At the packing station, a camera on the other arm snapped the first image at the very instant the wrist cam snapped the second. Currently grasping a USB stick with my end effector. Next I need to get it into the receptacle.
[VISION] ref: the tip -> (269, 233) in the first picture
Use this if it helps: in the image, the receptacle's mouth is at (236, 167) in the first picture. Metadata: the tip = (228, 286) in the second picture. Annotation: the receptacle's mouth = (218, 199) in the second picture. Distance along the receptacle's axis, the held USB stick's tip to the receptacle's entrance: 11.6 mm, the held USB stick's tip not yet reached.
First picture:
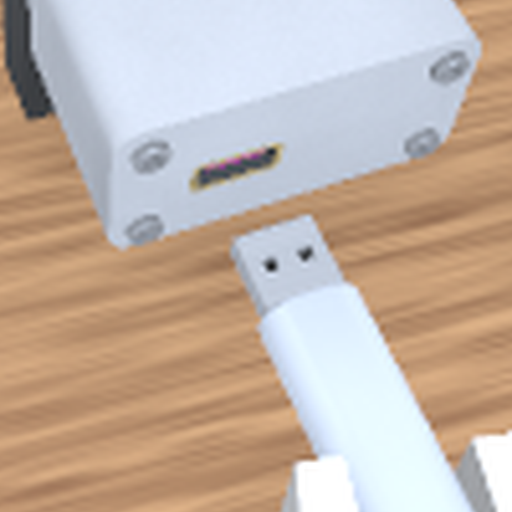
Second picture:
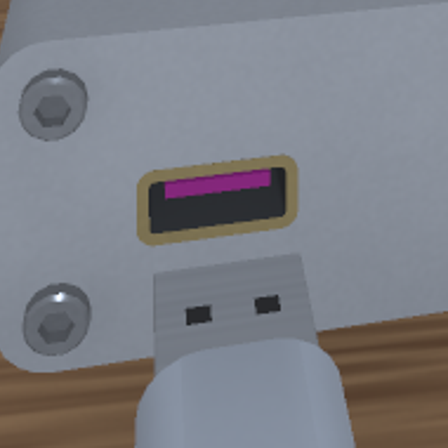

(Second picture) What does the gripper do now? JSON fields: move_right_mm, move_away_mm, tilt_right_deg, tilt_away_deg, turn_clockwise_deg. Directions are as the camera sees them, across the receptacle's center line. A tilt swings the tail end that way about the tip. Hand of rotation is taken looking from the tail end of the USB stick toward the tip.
{"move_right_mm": -0.1, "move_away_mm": 0.0, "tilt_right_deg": 0, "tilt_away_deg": 0, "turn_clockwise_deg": 0}
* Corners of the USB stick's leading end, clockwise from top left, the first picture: (232, 237), (310, 212), (306, 228), (229, 253)
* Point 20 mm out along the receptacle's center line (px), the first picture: (294, 284)
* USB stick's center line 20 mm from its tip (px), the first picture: (331, 358)
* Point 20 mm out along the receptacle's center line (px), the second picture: (235, 364)
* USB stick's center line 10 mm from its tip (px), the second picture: (237, 379)
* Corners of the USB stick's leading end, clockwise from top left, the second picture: (153, 271), (300, 250), (300, 301), (153, 323)
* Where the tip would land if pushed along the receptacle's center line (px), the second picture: (219, 199)
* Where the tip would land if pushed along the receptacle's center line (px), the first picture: (237, 166)
